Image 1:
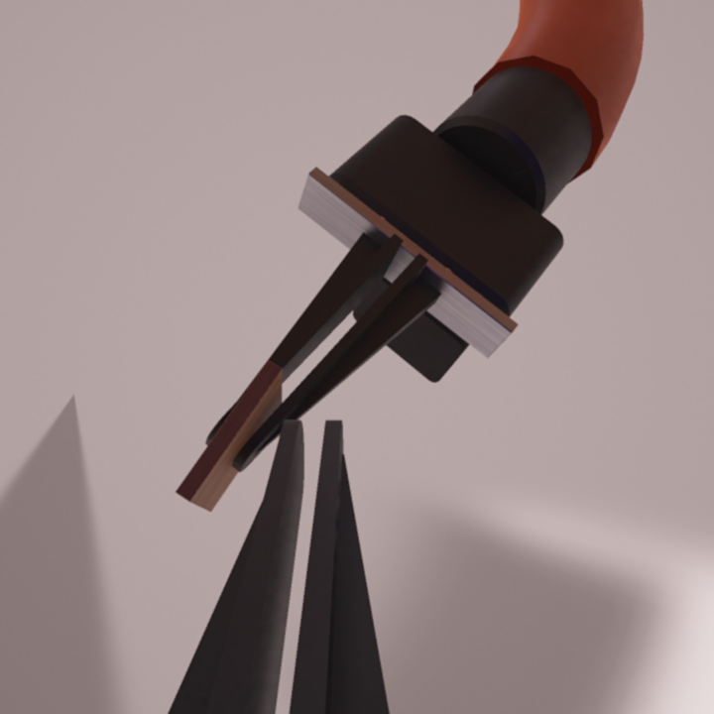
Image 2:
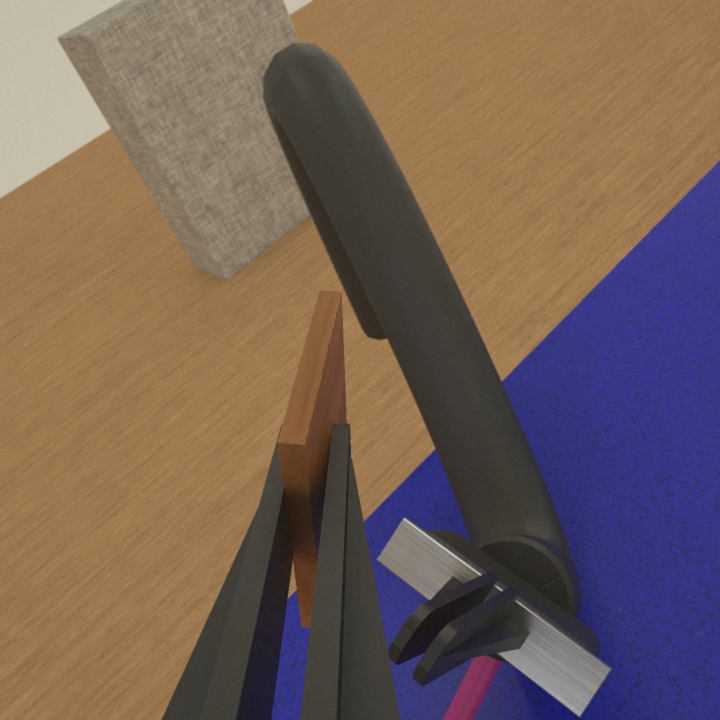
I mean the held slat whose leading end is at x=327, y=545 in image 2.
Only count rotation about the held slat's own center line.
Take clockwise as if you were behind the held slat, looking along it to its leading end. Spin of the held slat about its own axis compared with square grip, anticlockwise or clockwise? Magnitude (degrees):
6.3 deg clockwise
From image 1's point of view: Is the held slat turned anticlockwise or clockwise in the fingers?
anticlockwise
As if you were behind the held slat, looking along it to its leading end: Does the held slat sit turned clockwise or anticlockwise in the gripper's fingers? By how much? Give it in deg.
6.3 deg clockwise
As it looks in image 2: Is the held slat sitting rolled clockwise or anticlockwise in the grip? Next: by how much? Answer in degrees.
6.3 deg clockwise
